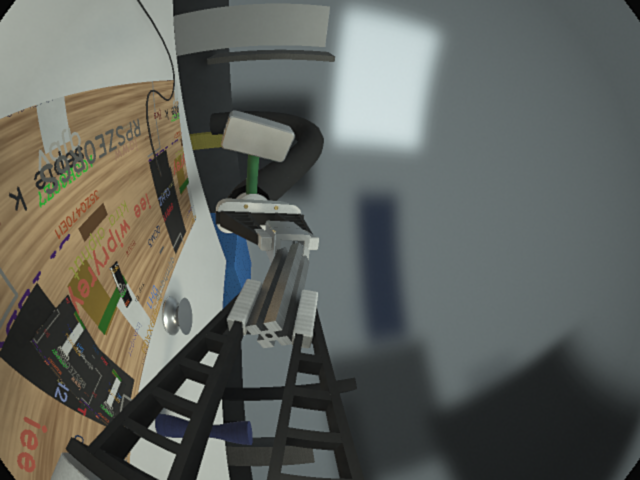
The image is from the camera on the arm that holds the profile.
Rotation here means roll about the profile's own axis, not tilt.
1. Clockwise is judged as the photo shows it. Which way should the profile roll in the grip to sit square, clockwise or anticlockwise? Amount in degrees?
Clockwise, 31°
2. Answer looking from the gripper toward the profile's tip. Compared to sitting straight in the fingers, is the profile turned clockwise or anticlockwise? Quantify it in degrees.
Anticlockwise, 31°
